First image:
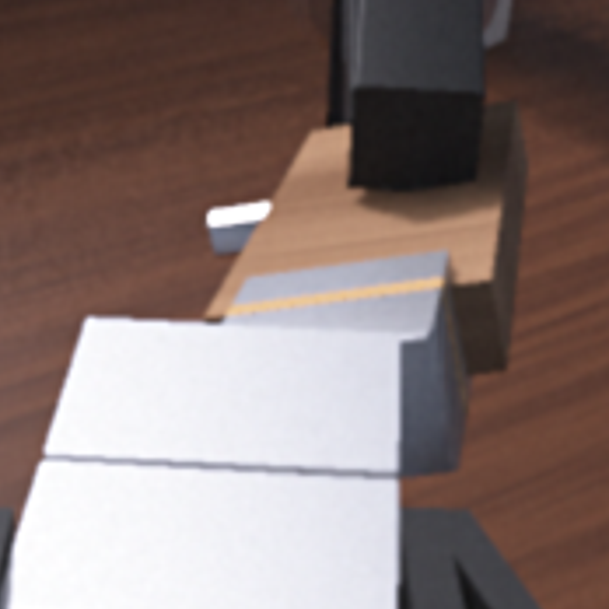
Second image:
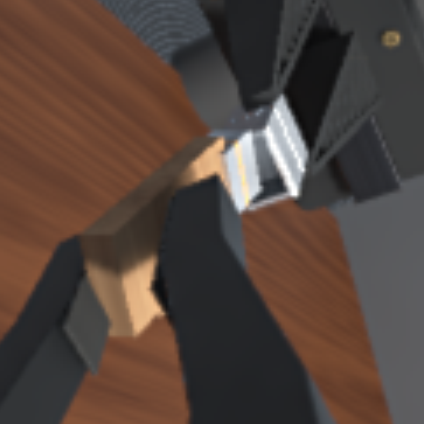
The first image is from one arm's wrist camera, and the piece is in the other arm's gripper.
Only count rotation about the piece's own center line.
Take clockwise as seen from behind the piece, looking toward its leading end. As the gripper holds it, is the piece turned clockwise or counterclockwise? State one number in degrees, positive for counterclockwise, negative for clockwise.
-17
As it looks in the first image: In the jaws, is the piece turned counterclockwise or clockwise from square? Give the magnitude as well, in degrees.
Counterclockwise, 17°
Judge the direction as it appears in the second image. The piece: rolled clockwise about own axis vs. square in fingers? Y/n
Yes
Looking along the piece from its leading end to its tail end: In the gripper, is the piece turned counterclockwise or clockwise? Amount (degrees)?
Counterclockwise, 17°
